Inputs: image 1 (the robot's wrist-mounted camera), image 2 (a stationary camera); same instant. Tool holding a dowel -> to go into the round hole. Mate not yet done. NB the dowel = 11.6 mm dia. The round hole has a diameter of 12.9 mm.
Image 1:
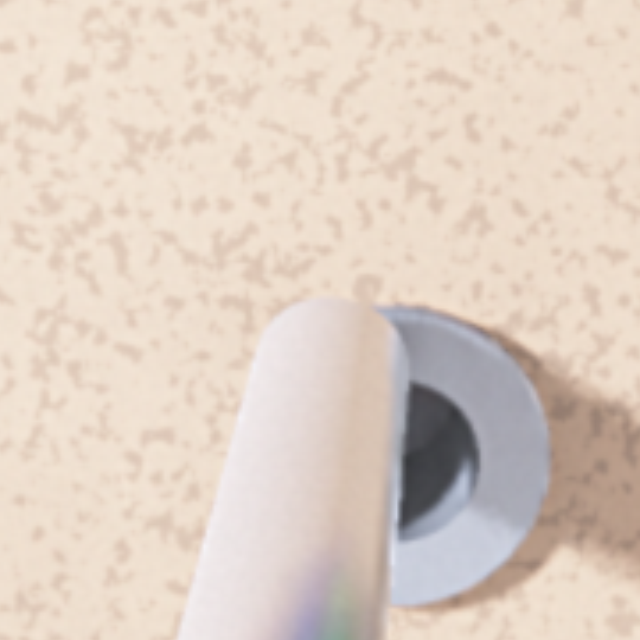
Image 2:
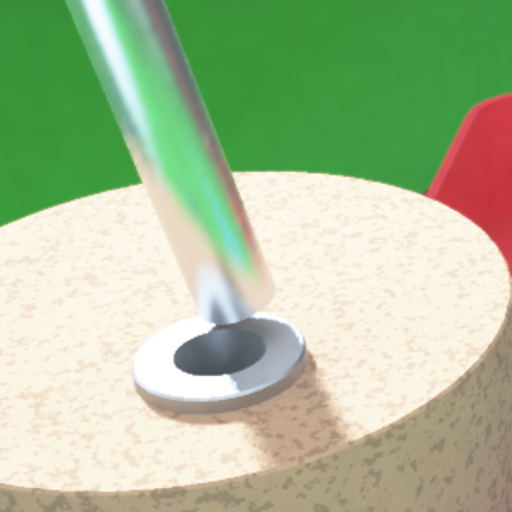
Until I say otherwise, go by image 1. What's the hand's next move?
Tilt the dowel's tail end 4° to the right and 12° toward the top of the picture, pivoting on its tip. Shift the dowel 4.9 mm to the right and 8.0 mm toward the bottom of the picture. Then slide it straight in.
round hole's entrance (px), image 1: [396, 462]
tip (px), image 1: [331, 369]
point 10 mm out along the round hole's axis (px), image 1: [402, 494]
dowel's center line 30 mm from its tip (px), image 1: [297, 561]
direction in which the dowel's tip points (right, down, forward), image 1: [0.01, -0.30, 0.96]
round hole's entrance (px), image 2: [219, 352]
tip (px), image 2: [237, 299]
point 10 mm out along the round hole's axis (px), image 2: [211, 290]
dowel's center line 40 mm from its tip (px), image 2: [140, 62]
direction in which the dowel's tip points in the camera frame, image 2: [0.20, 0.84, 0.50]
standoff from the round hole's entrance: 3.3 mm
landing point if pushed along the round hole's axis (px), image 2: [240, 318]
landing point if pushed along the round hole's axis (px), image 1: [331, 361]

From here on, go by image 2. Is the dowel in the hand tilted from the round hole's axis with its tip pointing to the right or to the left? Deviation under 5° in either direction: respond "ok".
right

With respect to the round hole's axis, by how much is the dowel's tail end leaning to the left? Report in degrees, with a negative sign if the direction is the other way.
12
